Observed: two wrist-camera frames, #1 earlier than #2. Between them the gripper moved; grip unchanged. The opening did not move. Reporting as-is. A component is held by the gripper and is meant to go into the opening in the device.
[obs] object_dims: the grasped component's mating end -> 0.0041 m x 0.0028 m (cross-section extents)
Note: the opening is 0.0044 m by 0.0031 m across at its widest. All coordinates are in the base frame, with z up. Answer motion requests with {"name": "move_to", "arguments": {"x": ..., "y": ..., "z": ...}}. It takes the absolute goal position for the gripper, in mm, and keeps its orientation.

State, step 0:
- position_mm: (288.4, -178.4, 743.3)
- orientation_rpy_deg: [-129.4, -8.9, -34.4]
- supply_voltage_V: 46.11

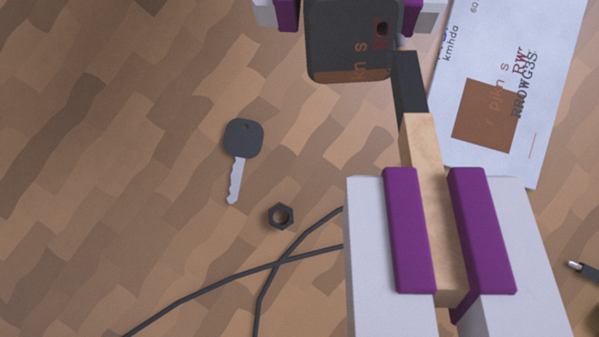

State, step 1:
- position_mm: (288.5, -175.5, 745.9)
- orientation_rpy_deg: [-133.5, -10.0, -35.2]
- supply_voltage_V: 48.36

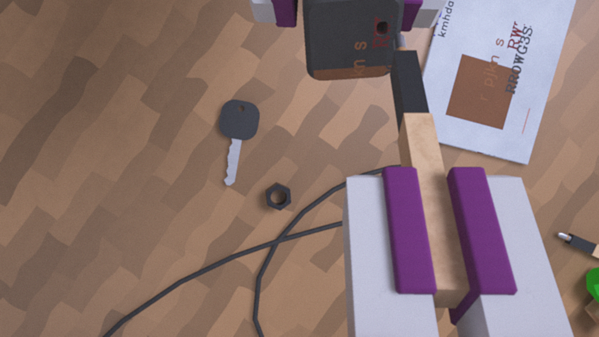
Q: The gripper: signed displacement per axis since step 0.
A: (0.1, 2.9, 2.6)
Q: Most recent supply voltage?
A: 48.36 V
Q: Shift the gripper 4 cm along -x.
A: {"name": "move_to", "arguments": {"x": 248.5, "y": -175.5, "z": 745.9}}
